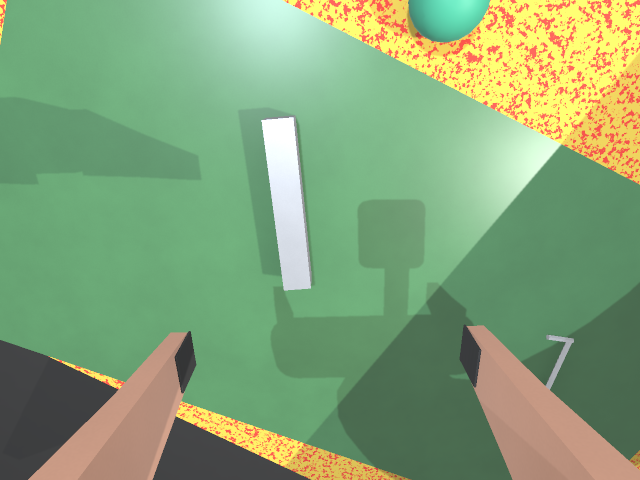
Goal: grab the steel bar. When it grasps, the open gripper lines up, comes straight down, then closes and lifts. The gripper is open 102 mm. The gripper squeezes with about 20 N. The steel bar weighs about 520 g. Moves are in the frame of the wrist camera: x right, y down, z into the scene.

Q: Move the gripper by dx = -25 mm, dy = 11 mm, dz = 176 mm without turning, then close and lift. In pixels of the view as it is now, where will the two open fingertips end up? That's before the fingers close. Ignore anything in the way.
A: (231, 303) and (354, 300)

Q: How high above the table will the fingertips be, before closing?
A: 14 mm

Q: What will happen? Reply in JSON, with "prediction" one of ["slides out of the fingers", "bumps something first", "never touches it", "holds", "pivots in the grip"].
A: {"prediction": "never touches it"}

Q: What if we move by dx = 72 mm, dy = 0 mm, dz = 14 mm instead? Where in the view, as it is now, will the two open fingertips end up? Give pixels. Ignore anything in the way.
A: (377, 338) and (623, 333)

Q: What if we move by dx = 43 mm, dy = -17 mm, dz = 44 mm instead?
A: (309, 288) and (516, 283)

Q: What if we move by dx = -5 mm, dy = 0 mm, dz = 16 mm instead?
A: (193, 337) and (434, 332)

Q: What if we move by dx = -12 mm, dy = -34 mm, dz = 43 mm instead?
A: (198, 255) and (405, 250)

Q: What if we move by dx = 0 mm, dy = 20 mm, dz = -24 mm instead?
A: (169, 431) and (488, 425)

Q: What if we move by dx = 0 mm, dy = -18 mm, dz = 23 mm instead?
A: (210, 292) and (442, 287)

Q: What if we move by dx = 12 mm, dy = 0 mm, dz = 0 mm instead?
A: (225, 348) and (493, 342)

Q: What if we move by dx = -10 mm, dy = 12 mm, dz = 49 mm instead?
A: (206, 344) and (407, 340)
